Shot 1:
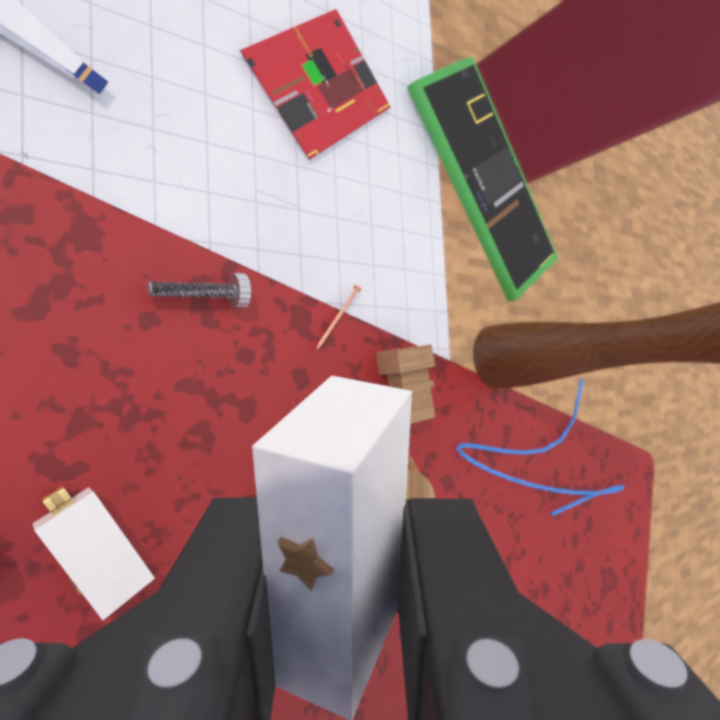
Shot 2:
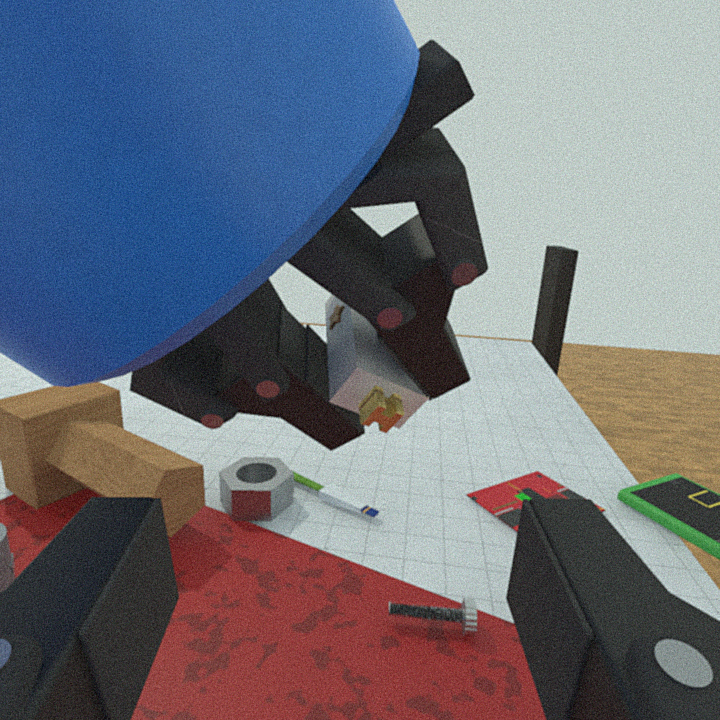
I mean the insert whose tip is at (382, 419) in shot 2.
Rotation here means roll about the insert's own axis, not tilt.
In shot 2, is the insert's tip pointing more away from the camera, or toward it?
Toward

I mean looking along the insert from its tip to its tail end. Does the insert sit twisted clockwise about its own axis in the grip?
No

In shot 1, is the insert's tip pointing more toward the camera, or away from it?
Away
